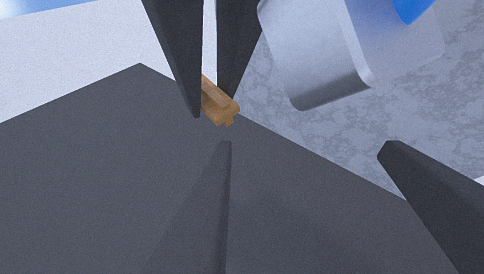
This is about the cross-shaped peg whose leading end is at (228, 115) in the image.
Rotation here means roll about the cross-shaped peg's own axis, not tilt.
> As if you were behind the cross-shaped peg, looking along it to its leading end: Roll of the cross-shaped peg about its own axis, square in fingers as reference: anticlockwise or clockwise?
Clockwise

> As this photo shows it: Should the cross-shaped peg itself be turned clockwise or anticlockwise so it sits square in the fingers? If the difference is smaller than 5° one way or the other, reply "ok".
Clockwise

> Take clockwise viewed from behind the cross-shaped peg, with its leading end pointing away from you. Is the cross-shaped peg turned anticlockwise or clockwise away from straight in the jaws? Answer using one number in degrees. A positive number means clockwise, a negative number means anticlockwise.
16

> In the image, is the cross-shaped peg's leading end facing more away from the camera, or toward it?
Toward

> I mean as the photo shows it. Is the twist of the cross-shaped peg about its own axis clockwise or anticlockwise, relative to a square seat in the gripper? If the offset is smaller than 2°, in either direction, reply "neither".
Anticlockwise
